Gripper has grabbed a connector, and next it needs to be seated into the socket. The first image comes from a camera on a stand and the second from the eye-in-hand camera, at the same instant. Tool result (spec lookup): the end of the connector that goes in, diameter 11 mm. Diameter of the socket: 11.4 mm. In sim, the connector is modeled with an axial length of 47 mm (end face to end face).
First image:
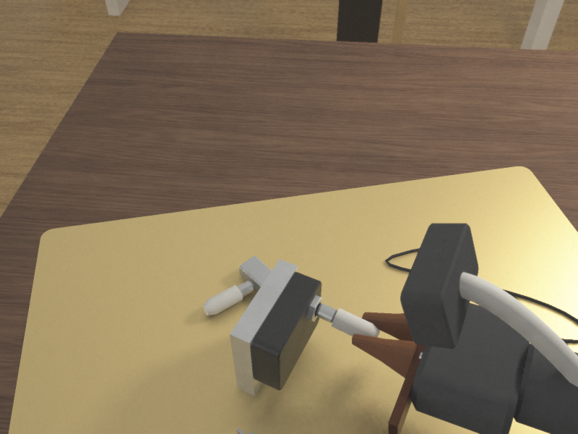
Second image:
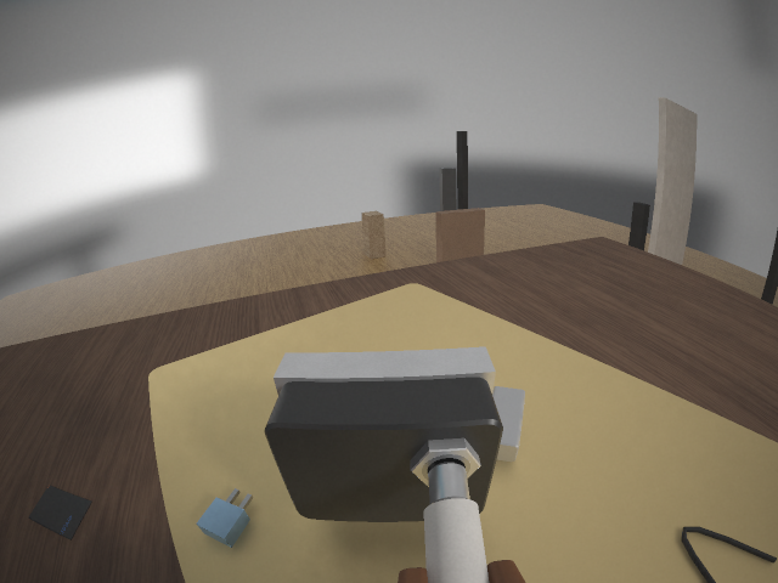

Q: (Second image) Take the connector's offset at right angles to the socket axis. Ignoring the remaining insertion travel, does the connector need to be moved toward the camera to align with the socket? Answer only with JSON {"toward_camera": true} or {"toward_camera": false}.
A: {"toward_camera": false}
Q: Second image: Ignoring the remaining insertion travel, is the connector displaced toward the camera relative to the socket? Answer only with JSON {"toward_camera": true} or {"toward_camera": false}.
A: {"toward_camera": true}
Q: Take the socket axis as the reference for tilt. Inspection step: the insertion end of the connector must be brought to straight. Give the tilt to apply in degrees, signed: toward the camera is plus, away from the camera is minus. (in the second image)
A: -6°
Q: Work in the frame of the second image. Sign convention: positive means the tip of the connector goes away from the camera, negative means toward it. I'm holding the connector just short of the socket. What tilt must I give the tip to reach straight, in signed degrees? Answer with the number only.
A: 6
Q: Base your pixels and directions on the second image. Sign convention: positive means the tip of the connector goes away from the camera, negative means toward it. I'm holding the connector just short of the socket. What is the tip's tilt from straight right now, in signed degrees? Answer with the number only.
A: -6
